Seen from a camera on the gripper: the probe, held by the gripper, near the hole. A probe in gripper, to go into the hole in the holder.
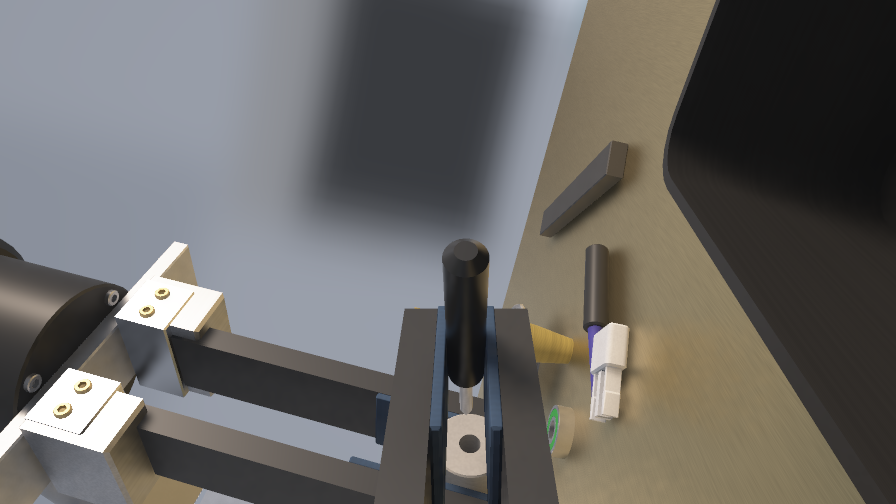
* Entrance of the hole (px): [469, 443]
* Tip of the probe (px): [466, 414]
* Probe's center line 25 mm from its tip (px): [466, 372]
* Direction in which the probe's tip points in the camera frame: [0.02, 0.58, 0.81]
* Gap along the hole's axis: 9.9 mm
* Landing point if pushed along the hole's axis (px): [464, 436]
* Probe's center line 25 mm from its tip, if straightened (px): [472, 349]
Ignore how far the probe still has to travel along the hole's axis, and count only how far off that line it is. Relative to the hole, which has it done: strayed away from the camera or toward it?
away
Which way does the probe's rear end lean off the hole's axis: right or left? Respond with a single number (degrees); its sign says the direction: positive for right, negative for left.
-2
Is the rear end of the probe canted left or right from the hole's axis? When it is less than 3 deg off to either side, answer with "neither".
neither
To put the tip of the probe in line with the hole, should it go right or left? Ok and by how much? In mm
1.7 mm right
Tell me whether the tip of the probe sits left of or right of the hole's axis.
Left
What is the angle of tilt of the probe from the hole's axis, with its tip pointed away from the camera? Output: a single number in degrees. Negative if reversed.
+14
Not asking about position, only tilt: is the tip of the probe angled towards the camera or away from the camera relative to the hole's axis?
Away
